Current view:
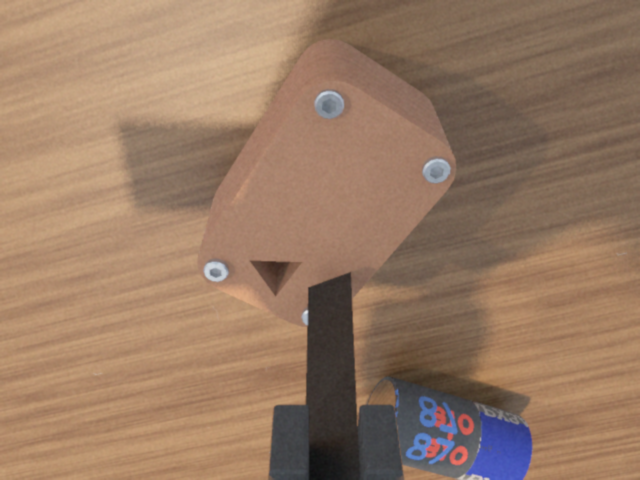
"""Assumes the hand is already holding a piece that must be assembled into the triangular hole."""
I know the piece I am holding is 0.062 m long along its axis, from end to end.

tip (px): (335, 287)
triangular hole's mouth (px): (275, 273)
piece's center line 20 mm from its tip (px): (337, 359)
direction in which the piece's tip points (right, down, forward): [0.00, -0.72, 0.69]
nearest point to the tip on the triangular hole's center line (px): (275, 280)
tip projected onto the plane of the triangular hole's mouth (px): (335, 280)

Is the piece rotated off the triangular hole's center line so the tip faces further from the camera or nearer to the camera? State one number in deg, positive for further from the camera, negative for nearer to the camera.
-11.1

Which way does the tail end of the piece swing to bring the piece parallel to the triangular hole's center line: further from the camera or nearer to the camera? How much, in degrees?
11.1 degrees nearer

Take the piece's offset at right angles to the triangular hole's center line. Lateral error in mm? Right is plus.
14 mm

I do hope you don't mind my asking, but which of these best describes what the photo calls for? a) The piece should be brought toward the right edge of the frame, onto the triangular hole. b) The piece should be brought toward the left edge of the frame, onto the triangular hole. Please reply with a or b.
b

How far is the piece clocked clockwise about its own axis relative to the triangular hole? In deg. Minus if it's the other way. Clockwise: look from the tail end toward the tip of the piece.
-32.0

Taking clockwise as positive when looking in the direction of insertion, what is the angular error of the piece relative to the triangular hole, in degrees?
-32.0°

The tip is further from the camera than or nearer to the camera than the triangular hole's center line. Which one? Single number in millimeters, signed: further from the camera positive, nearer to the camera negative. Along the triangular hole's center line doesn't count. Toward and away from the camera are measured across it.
2
